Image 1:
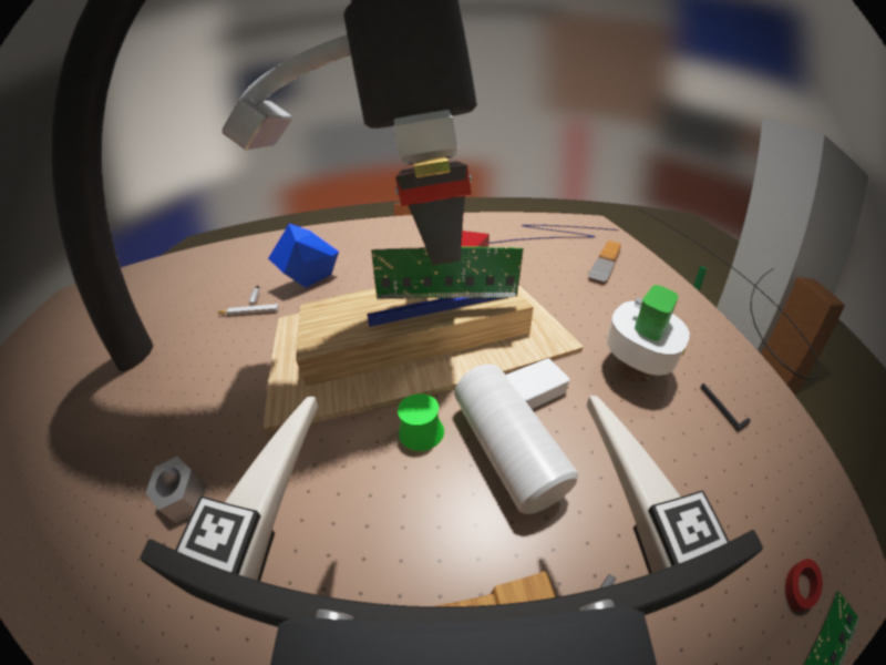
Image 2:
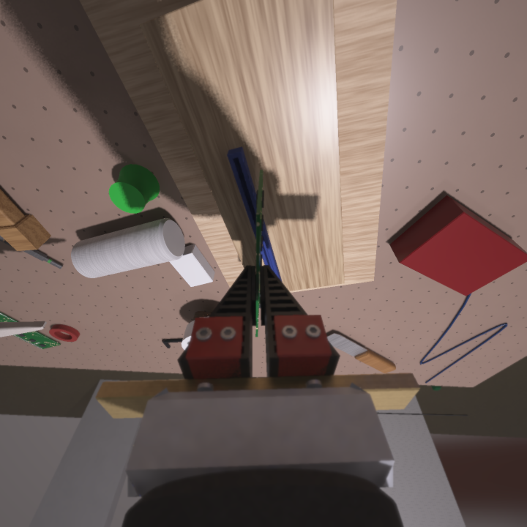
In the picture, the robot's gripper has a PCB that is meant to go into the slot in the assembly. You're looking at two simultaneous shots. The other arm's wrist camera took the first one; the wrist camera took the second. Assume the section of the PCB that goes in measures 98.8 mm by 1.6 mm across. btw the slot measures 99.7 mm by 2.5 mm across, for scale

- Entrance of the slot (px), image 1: [440, 300]
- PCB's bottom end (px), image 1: [447, 297]
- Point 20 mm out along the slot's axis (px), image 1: [439, 274]
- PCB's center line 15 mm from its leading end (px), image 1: [447, 278]
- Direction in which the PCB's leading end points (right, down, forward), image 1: [0.00, 0.81, 0.59]
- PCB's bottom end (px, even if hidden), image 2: [259, 245]
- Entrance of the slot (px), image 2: [261, 237]
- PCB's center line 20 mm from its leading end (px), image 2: [258, 268]
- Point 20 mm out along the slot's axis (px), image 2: [259, 259]
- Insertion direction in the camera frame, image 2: [0.03, -0.70, 0.71]
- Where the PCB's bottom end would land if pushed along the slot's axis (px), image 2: [260, 243]
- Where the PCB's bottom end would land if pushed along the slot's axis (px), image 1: [447, 300]

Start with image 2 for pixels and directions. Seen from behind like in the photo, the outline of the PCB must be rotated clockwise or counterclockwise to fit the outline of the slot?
counterclockwise

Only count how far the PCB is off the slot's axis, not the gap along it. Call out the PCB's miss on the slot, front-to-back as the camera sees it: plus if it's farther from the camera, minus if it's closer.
+4.8 mm

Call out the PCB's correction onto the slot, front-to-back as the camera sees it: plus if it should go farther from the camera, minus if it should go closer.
-4.8 mm

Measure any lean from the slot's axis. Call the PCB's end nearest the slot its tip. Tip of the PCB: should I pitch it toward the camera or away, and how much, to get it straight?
Away, 2°

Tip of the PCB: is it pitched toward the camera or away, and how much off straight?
Toward, 2°
